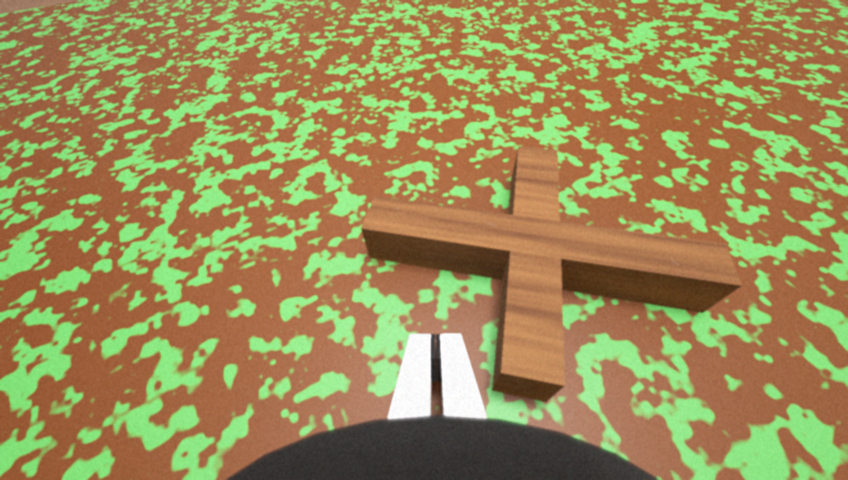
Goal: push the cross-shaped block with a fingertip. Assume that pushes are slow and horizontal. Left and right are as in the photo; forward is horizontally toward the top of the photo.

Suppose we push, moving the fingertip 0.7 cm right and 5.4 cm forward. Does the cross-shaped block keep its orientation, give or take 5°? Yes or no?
No
